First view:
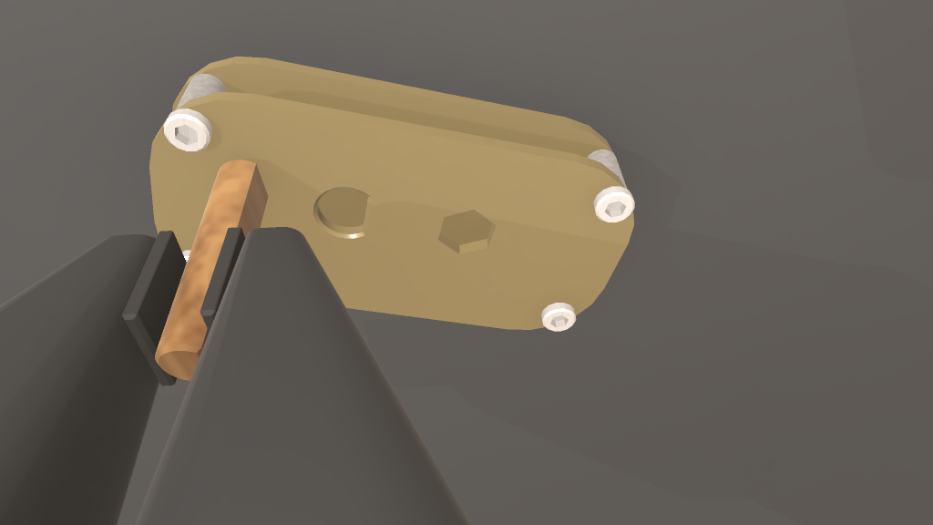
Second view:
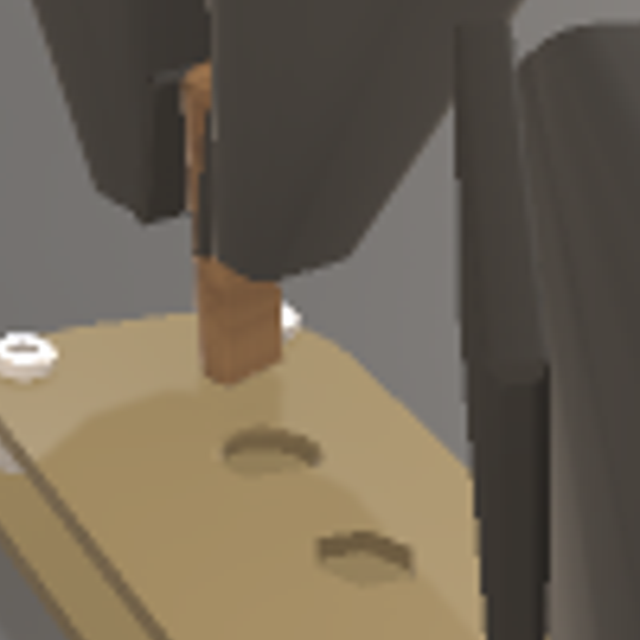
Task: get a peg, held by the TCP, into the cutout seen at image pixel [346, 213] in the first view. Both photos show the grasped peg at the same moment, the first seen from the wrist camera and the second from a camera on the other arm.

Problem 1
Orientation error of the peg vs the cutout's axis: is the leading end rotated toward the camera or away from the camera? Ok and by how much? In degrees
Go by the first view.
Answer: Toward, 8 degrees

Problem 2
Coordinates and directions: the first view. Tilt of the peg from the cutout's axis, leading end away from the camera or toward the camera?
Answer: Toward

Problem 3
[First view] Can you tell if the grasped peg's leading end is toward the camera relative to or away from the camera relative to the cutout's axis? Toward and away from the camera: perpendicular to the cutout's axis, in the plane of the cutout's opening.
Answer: Toward

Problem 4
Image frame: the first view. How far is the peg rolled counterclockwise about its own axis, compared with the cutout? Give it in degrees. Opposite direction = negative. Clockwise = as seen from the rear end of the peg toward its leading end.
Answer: 16
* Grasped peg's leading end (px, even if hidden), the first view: (247,178)
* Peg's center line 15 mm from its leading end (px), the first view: (221,262)
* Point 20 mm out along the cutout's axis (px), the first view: (332,315)
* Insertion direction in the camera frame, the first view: [-0.04, -0.68, 0.73]
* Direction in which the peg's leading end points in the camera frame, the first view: [0.01, -0.78, 0.63]
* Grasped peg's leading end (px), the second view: (242,368)
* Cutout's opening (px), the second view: (269,453)
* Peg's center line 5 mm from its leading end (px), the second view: (239,321)
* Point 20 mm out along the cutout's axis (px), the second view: (290,248)
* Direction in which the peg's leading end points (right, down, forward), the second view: [0.03, 0.89, 0.46]
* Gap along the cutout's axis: 1 mm
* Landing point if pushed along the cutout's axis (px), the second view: (241,374)
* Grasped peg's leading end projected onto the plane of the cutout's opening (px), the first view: (248,175)

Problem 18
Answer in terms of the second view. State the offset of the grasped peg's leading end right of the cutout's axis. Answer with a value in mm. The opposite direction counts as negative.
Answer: -3

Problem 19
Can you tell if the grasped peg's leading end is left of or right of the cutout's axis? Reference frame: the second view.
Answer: Left

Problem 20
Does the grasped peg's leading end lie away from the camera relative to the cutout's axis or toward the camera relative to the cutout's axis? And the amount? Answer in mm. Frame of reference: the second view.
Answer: Away, 14 mm

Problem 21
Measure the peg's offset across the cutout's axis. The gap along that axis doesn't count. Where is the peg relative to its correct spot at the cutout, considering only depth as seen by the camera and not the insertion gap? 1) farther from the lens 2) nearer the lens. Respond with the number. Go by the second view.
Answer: 1
